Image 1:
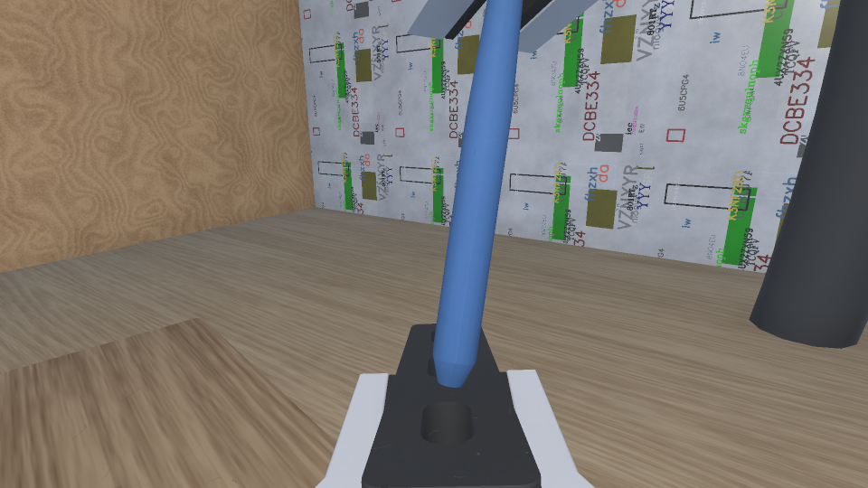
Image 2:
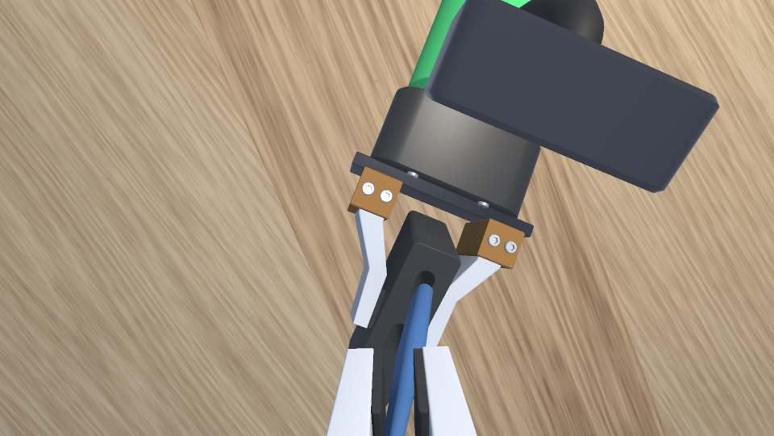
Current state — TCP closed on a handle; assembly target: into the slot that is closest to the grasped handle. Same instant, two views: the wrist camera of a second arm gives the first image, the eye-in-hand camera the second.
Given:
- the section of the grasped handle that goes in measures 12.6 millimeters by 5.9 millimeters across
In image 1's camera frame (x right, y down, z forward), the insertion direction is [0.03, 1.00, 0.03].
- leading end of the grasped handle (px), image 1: (449, 377)
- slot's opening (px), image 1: (447, 420)
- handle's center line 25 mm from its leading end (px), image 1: (474, 204)
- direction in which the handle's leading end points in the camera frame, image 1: [-0.14, 0.99, 0.03]
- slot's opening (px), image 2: (422, 286)
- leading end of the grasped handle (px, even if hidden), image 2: (421, 294)
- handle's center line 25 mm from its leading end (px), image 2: (415, 329)
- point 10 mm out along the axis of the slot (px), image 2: (424, 300)
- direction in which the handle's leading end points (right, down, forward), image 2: [0.17, -0.25, 0.95]
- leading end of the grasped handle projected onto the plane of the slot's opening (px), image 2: (420, 286)
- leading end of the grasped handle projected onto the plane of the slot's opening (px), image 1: (451, 420)
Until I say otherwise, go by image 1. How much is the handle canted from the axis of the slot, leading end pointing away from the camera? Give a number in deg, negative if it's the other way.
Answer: 0
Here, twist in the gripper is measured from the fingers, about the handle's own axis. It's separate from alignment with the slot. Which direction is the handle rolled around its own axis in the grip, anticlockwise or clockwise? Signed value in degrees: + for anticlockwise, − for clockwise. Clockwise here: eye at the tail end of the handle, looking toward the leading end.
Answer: -25
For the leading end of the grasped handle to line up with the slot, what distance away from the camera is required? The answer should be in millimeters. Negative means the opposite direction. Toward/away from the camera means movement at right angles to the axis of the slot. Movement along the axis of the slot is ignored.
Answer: 0
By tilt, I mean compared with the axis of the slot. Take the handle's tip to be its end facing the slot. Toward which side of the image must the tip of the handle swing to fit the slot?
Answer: Right
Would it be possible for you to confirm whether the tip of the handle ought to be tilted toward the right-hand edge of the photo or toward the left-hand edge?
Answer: It ought to be tilted toward the right-hand edge.
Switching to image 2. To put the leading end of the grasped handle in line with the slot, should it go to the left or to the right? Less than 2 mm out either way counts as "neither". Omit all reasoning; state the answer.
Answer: neither
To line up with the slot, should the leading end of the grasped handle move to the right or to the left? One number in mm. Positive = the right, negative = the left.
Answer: 0
